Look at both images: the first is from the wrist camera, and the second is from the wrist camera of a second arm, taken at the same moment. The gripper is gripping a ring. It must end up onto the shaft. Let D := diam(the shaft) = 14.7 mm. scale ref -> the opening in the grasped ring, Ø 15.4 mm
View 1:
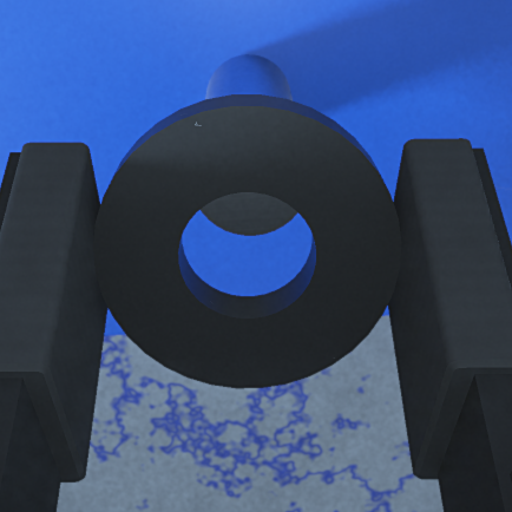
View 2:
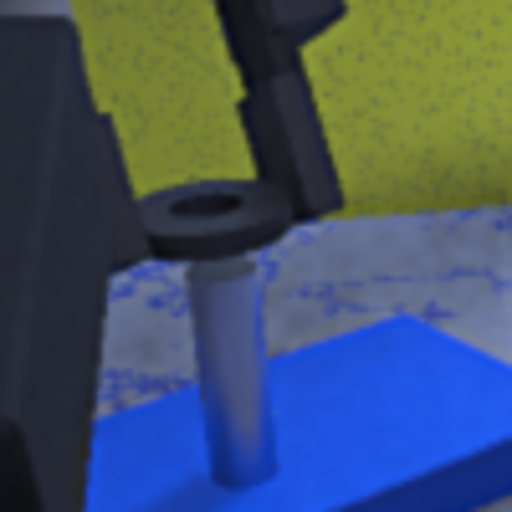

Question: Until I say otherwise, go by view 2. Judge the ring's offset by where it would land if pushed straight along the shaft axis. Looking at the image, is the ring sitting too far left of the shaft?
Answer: Yes

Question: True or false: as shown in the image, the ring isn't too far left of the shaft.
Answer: False

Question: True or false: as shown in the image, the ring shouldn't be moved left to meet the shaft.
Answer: True

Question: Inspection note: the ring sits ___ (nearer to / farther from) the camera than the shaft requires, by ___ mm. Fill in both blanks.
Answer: Farther from, 4.7 mm

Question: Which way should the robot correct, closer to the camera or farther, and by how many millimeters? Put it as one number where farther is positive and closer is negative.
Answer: -4.7 mm

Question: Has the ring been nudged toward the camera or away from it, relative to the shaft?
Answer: Away from it
